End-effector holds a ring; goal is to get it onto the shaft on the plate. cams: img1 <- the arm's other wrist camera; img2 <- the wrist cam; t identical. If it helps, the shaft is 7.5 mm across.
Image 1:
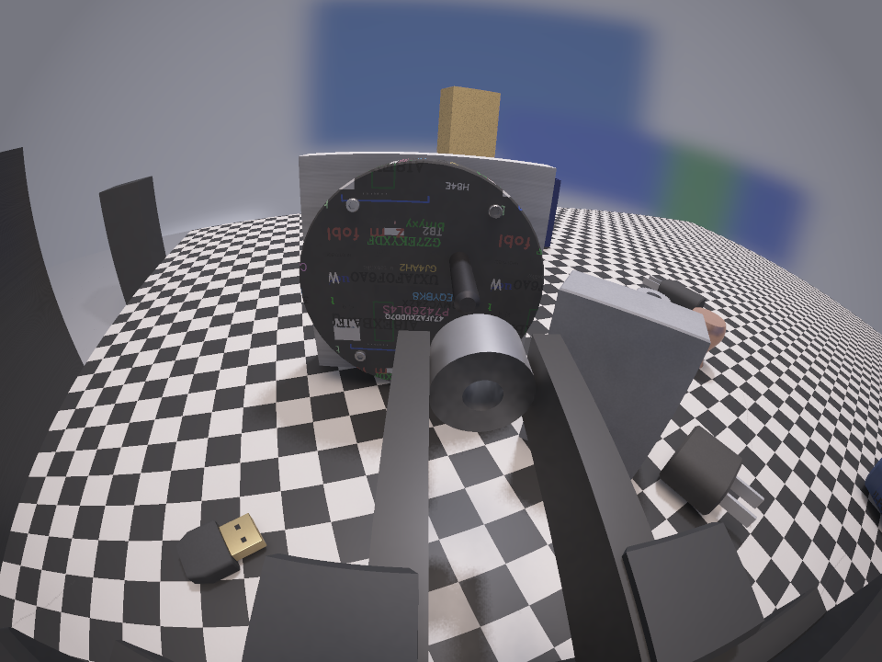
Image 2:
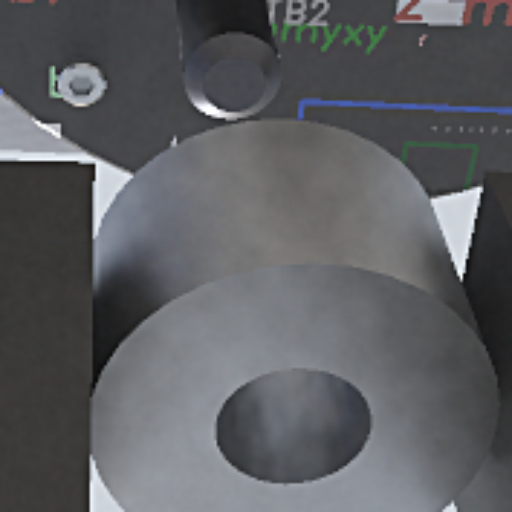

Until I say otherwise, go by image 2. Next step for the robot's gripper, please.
It's lined up and straight, so slide it straight on.
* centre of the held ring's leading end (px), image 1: (476, 354)
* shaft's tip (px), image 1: (467, 304)
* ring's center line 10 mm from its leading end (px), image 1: (480, 383)
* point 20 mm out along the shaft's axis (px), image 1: (474, 345)
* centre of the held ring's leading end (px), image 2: (265, 266)
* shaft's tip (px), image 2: (234, 85)
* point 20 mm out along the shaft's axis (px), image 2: (260, 239)
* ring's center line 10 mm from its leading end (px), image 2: (284, 377)
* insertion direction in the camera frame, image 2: [-0.02, -0.53, 0.85]
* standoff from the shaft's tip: 23.2 mm
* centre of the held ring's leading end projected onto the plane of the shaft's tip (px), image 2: (234, 82)
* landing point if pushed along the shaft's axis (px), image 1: (467, 305)
